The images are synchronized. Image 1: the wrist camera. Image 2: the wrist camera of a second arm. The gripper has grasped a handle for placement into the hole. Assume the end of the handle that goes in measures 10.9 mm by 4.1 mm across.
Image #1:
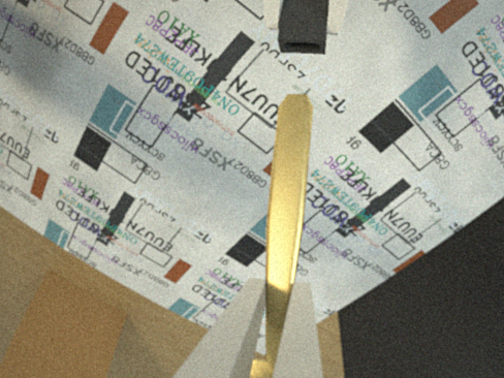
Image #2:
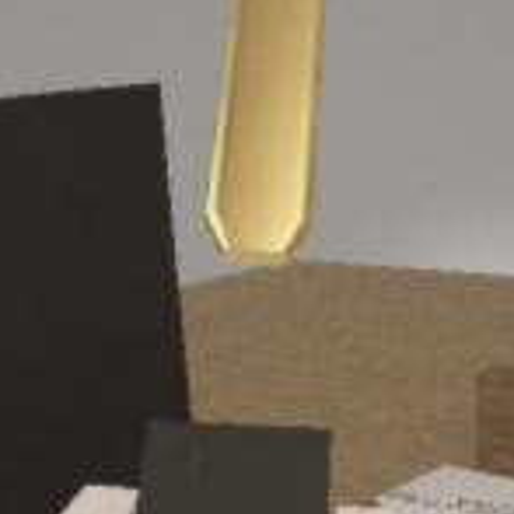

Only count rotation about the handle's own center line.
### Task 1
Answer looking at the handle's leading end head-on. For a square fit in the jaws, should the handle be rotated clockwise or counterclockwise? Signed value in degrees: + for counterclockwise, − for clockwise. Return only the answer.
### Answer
7
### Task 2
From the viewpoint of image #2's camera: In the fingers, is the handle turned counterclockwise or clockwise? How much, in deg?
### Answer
clockwise, 7°
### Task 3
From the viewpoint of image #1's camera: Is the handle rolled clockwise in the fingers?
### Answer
no
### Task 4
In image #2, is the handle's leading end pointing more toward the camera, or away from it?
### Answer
toward
